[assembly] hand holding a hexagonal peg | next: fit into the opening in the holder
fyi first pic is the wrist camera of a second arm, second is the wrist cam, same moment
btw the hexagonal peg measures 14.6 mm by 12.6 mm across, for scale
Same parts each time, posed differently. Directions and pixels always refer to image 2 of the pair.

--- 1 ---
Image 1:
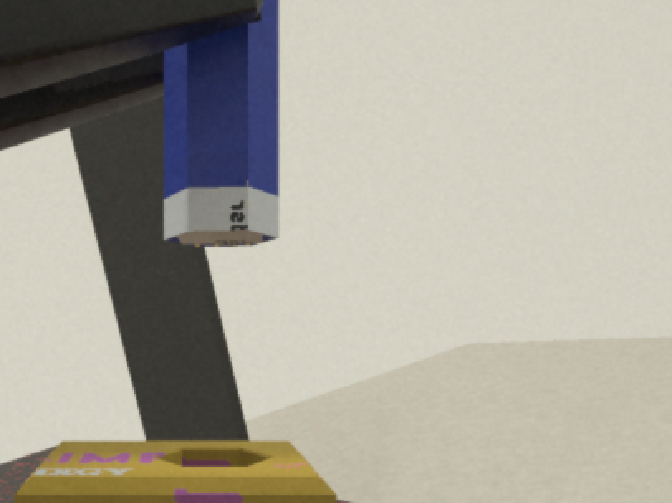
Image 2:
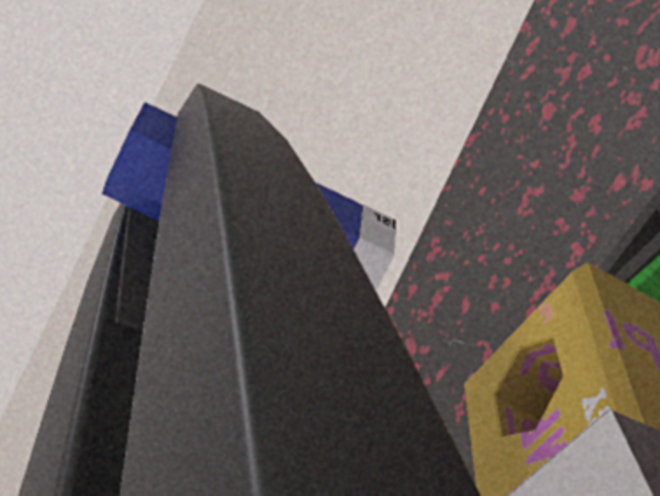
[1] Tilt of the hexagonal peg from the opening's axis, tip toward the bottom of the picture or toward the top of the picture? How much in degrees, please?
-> Up, 4 degrees
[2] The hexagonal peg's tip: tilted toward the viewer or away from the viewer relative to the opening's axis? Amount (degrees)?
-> Toward, 2 degrees
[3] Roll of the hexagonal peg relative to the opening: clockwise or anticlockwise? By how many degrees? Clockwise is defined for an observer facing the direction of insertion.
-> Clockwise, 6 degrees
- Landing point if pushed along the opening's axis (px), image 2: (546, 361)

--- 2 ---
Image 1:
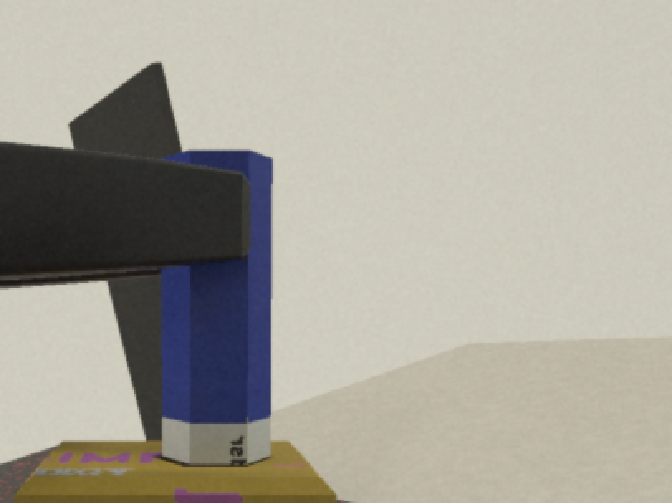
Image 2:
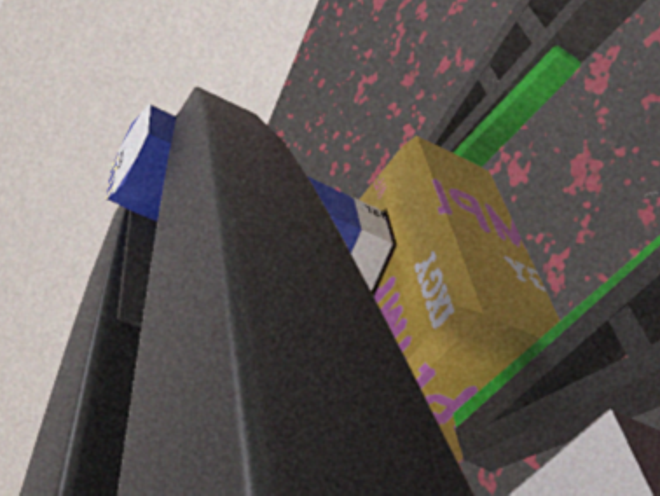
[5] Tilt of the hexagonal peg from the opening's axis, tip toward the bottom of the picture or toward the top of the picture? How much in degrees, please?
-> 0 degrees
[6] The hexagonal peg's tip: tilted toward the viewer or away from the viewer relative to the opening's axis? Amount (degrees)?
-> 0 degrees
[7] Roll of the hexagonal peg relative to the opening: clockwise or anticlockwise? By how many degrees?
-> 0 degrees
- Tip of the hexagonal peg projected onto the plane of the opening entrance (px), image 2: (364, 255)

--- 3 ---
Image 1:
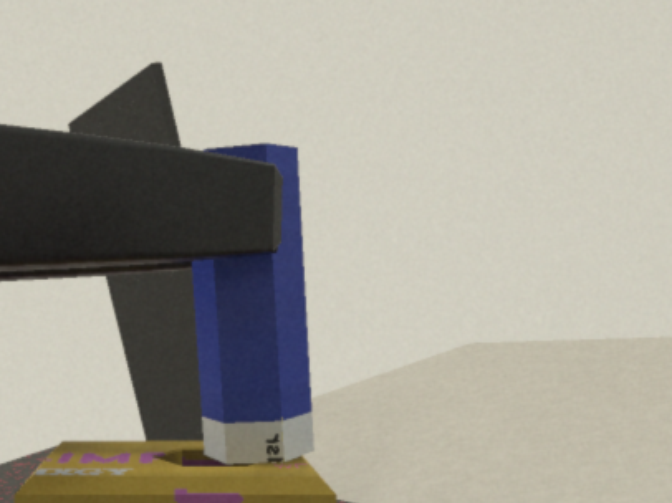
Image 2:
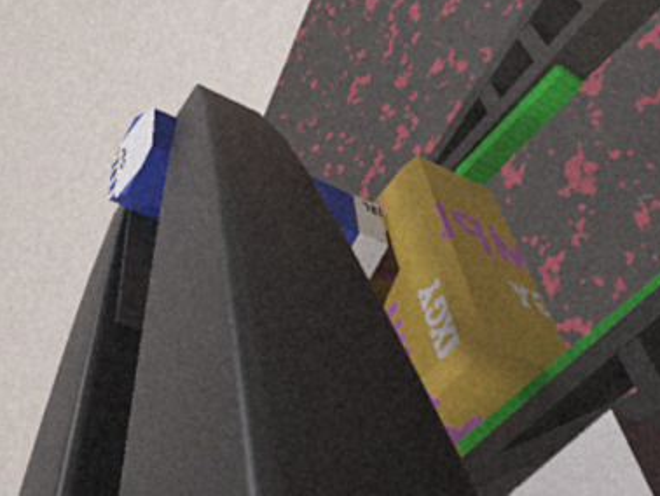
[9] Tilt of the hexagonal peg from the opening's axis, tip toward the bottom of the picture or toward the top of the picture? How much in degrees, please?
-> Up, 1 degree
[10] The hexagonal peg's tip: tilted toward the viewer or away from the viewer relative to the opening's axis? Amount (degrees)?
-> Away, 4 degrees
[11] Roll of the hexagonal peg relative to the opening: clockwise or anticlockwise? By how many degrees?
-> Clockwise, 10 degrees
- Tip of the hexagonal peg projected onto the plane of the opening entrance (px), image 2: (361, 249)
